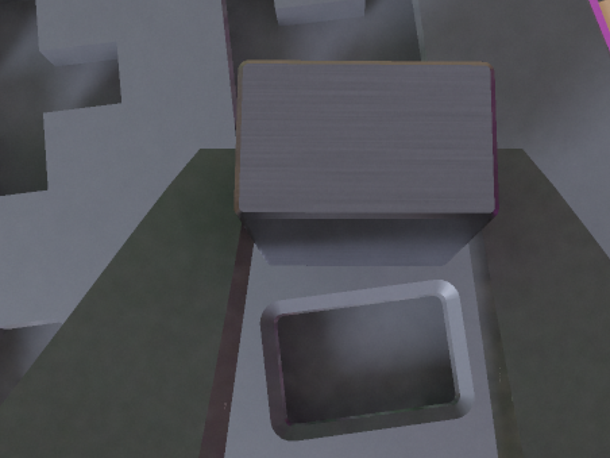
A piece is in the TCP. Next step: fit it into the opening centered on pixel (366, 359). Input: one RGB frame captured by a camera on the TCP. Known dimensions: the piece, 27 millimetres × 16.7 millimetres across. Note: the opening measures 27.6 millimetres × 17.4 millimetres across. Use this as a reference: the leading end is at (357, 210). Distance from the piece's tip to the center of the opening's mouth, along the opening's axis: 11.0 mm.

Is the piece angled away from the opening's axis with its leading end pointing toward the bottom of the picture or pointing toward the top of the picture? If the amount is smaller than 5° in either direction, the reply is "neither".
neither
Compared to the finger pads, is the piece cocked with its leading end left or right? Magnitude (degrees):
left, 1°
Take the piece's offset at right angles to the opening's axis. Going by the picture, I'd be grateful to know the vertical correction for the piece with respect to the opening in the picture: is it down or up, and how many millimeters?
Down, 21.7 mm
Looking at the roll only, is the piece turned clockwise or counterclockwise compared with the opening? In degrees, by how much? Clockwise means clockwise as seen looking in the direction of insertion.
clockwise, 8°
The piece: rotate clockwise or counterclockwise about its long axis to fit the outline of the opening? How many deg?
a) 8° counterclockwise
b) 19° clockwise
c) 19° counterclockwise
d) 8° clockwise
a
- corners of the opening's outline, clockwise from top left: (271, 314), (445, 291), (462, 404), (284, 429)
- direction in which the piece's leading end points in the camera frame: [-0.03, 0.23, 0.97]
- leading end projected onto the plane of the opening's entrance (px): (356, 219)
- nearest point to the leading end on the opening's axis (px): (367, 359)
